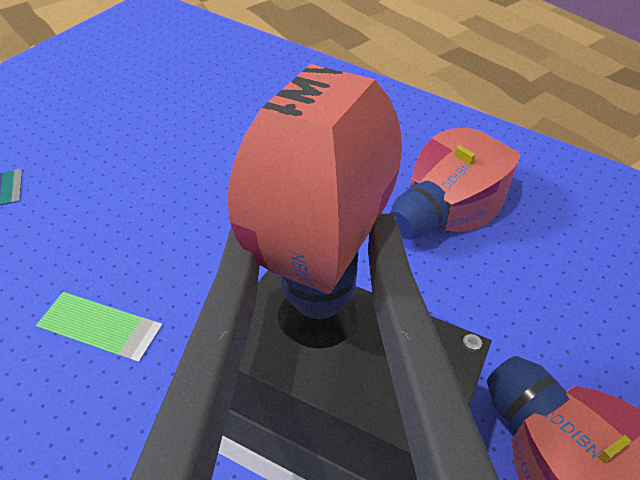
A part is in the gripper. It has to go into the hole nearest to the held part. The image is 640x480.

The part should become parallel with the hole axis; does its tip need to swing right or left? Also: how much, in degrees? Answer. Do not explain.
Left, 2°
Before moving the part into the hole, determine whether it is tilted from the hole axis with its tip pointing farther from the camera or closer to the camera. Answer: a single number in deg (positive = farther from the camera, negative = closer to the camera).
1
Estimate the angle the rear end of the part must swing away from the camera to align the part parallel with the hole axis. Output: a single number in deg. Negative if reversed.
1
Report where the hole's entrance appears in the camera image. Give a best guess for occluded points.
[317, 316]
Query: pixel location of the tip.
[318, 300]
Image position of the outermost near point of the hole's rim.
[315, 346]
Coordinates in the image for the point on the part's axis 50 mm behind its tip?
[319, 178]
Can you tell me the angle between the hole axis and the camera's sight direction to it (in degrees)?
40°
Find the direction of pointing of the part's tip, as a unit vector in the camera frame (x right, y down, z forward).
[0.00, 0.72, 0.69]
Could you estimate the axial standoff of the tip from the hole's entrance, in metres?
0.0067 m
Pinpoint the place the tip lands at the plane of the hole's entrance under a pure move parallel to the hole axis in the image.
[317, 313]
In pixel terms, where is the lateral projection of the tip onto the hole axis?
[318, 303]
